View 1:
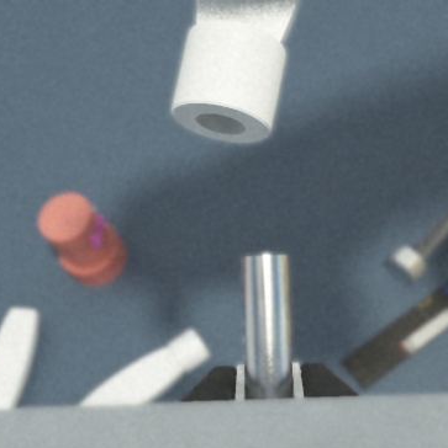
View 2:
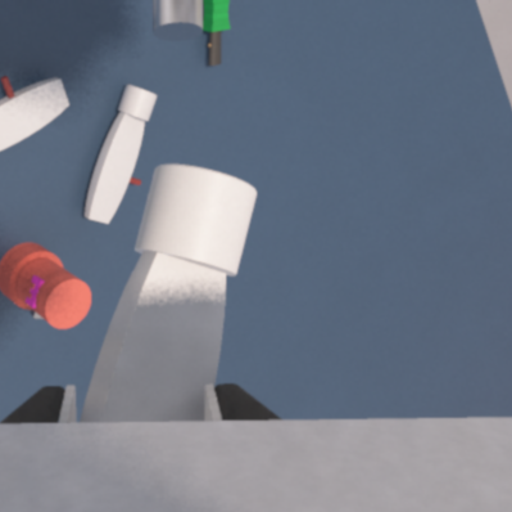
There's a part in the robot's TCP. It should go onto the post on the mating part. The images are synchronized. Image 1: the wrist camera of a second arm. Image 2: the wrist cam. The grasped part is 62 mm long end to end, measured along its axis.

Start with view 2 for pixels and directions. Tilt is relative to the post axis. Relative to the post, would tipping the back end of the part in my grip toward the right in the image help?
Yes

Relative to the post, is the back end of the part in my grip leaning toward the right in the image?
No

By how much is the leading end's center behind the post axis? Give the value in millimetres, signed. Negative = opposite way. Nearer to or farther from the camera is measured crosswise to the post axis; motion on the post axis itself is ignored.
4.6

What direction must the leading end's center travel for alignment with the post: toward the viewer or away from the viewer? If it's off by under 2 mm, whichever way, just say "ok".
Toward
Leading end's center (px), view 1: (220, 124)
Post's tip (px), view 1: (264, 256)
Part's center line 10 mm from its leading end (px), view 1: (234, 59)
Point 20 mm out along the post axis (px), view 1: (259, 114)
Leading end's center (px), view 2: (206, 179)
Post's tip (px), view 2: (177, 31)
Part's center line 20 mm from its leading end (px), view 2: (170, 318)
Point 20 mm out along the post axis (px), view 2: (180, 179)
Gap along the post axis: 19.3 mm
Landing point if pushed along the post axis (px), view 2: (203, 43)
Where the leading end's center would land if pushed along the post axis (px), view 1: (225, 258)
